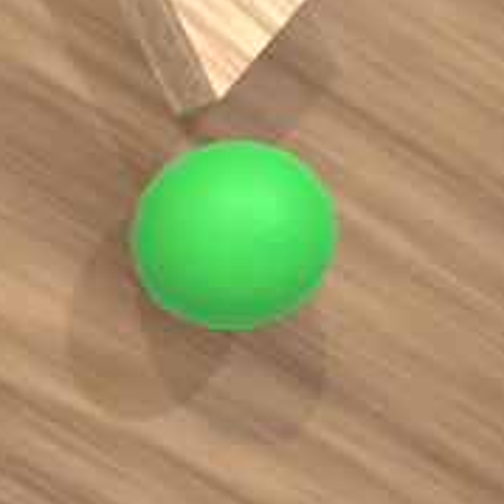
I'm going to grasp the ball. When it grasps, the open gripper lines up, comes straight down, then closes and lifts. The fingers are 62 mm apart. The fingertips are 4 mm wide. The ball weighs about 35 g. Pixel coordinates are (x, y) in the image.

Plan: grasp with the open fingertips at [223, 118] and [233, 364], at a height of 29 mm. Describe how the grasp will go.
It's held firmly, and lifts cleanly.
